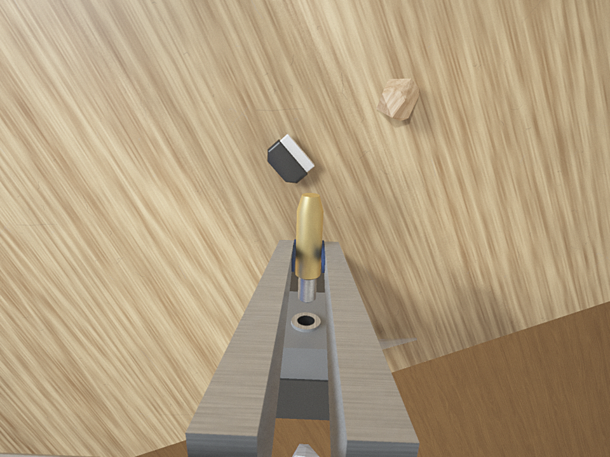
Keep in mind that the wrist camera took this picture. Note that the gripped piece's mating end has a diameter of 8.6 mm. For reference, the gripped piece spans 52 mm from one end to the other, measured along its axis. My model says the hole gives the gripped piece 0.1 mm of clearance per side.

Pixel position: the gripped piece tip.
(306, 299)
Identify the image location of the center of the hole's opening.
(305, 320)
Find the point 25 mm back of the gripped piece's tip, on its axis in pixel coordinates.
(308, 251)
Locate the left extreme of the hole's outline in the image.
(296, 320)
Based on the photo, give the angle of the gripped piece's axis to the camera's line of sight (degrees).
59.0
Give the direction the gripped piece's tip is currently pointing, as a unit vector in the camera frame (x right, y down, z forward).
[-0.03, 0.94, 0.34]
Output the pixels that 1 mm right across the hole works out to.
2.0
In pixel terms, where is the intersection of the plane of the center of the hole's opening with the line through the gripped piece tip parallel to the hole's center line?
(306, 320)
